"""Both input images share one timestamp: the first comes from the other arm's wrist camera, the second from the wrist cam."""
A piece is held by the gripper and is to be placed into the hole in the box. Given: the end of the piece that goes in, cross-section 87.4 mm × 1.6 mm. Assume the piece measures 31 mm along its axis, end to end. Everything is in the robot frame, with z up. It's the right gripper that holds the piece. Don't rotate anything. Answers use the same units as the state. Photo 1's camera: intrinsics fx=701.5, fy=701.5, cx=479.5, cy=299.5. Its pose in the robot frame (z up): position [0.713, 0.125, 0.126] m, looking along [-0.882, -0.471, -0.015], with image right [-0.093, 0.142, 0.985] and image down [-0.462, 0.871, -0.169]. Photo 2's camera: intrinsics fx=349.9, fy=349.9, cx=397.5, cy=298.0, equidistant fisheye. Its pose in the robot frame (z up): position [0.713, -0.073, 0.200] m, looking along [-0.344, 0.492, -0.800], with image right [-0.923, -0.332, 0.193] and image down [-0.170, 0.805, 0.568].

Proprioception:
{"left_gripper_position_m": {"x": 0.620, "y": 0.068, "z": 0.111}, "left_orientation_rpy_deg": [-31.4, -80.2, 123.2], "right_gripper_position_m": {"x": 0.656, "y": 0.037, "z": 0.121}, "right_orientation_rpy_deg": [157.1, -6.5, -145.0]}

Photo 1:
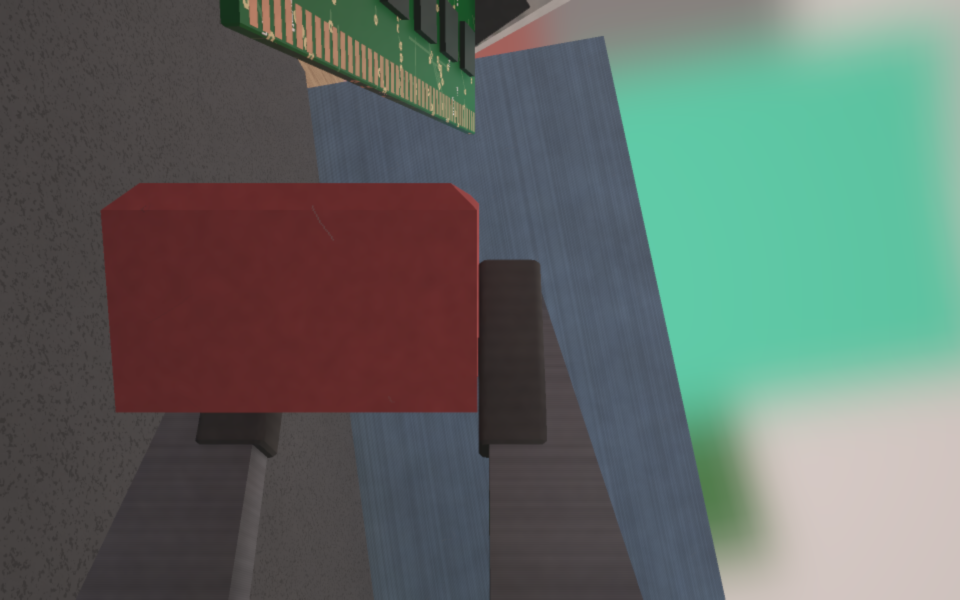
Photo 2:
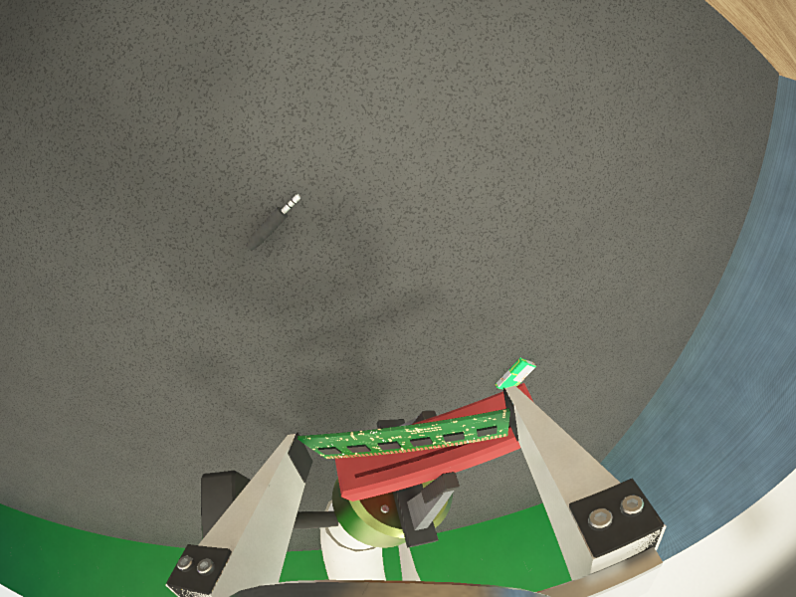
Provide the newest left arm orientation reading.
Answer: [-31.4, -80.2, 123.2]
